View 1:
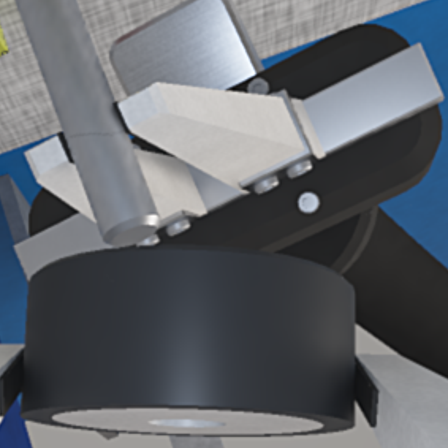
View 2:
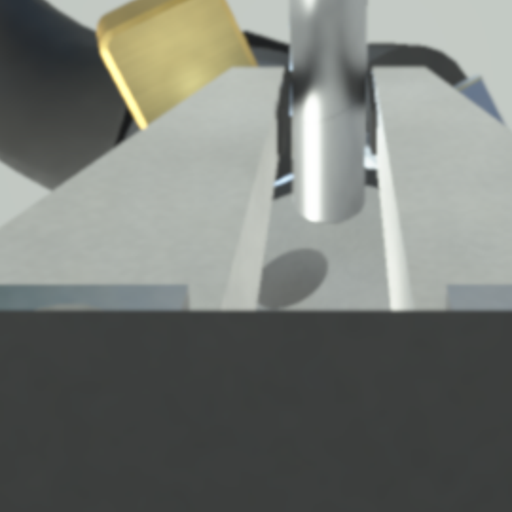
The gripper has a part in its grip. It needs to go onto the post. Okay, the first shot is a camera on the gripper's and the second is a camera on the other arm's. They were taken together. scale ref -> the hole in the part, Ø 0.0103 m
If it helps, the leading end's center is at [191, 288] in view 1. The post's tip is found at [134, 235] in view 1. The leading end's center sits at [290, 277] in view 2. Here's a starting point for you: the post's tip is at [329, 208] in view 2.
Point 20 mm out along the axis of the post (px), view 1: [183, 368]
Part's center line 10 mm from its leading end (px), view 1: [189, 362]
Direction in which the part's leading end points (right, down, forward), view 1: [0.03, -0.98, 0.17]
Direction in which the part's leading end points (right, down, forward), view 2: [-0.37, -0.79, -0.49]
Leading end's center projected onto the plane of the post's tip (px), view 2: [288, 208]
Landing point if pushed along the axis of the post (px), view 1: [165, 220]
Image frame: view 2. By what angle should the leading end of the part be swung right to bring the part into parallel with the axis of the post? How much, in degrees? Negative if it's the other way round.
22
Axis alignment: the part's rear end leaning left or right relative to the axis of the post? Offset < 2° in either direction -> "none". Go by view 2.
Right
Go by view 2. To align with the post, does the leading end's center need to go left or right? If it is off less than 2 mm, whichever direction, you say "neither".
Right
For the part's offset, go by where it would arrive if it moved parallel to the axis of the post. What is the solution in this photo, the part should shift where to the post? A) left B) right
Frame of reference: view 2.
B
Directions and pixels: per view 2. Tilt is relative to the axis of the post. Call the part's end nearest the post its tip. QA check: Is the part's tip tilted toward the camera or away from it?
The tip is tilted 4° toward the camera.
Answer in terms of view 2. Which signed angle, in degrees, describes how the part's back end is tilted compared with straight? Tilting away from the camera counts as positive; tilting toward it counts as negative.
+4°
